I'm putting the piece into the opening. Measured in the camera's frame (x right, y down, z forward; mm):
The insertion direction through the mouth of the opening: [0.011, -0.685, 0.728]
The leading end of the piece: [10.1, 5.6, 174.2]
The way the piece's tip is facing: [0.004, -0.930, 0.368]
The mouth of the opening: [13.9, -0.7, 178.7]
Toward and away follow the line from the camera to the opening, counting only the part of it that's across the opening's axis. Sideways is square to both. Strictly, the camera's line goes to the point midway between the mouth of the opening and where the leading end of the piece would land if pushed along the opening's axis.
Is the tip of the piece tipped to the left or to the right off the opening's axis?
Right
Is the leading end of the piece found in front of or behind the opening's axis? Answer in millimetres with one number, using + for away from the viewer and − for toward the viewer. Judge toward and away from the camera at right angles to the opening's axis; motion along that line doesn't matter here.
1.1
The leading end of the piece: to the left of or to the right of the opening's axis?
Left
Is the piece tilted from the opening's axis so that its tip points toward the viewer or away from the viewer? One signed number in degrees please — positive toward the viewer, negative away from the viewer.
25
